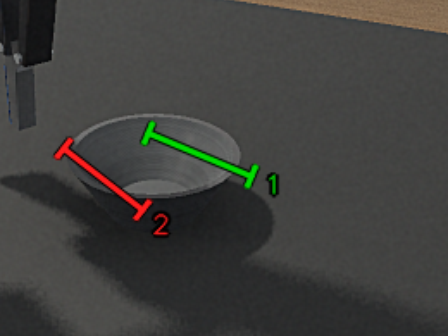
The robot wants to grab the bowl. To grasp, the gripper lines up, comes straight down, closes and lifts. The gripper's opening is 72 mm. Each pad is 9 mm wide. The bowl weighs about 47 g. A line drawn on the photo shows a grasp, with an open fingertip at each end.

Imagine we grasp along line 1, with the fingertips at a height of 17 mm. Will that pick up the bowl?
No.
